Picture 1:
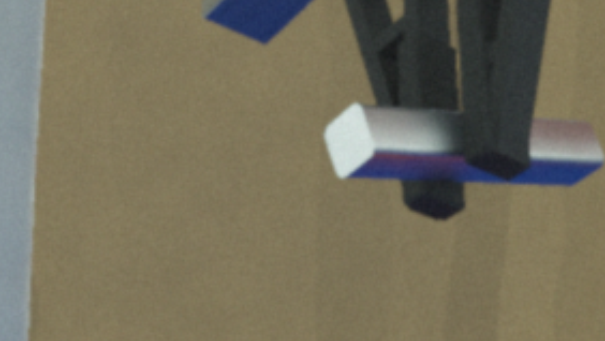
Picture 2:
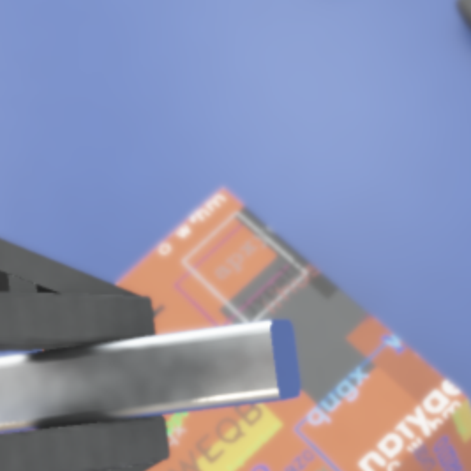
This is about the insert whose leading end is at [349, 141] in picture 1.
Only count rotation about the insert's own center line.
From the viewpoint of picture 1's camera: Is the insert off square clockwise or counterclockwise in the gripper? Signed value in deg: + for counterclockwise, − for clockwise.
2
